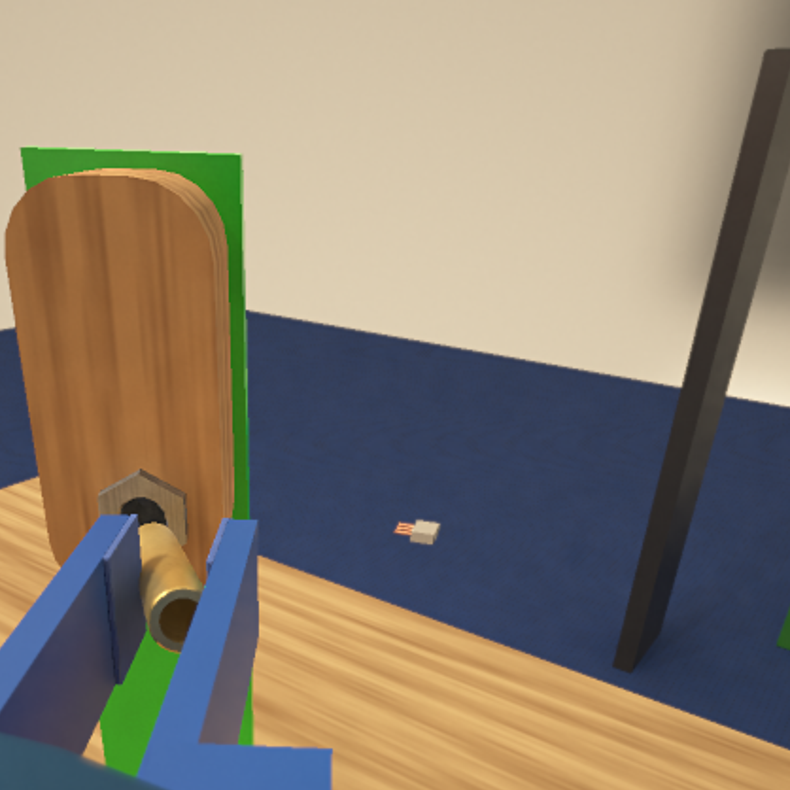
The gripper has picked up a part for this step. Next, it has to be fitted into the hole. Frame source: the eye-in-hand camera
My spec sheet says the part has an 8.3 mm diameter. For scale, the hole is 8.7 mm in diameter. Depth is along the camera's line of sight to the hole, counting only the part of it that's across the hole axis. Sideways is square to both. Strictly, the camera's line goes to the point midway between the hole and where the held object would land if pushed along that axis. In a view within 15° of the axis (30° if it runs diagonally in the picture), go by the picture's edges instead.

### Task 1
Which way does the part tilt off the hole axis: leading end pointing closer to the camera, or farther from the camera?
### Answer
farther

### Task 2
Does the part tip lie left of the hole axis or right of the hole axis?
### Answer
right

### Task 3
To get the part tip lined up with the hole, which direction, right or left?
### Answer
left

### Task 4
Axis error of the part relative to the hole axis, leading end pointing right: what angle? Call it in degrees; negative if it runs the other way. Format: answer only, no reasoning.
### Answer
-7

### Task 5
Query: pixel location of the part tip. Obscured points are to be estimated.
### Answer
(153, 546)

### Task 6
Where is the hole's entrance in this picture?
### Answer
(142, 520)

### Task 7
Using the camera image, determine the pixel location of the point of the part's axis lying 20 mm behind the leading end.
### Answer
(163, 570)

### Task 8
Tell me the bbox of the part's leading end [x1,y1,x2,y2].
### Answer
[129, 522, 177, 569]

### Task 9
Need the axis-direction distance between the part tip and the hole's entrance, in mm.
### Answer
10.1

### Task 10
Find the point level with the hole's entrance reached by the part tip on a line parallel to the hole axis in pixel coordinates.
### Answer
(162, 522)
